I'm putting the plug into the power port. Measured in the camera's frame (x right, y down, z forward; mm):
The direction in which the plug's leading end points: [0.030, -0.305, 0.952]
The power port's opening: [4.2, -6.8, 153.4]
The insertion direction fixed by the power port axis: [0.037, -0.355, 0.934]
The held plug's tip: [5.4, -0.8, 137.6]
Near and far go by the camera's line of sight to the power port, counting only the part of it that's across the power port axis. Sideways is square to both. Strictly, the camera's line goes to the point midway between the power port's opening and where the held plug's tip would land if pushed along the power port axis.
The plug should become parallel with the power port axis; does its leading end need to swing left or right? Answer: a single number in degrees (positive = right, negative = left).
0
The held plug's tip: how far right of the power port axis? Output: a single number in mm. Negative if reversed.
1.8
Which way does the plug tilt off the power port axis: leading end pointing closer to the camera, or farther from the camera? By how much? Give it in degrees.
Farther, 3 degrees
